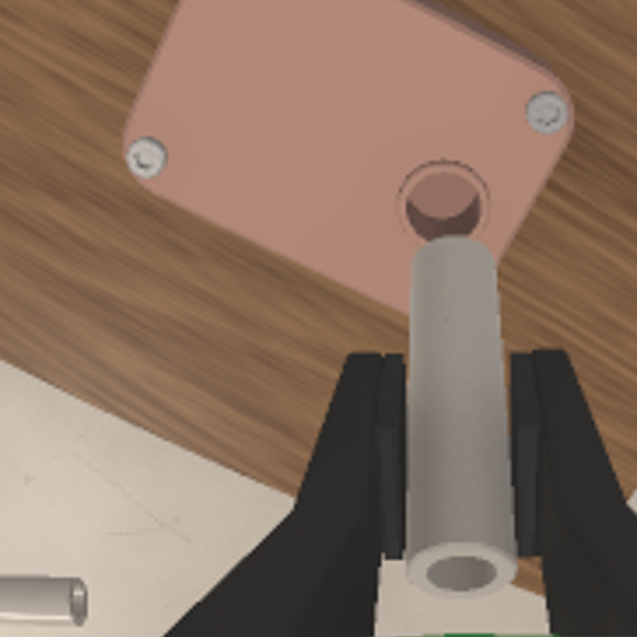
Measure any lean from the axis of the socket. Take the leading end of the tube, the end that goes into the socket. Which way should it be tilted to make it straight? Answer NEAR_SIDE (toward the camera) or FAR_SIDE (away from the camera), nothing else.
FAR_SIDE
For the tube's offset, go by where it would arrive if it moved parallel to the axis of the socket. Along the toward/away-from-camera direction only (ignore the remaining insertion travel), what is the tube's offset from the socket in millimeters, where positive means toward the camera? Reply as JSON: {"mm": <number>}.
{"mm": -1.4}
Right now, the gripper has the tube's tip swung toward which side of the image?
Right
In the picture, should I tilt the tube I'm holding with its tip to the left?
Yes
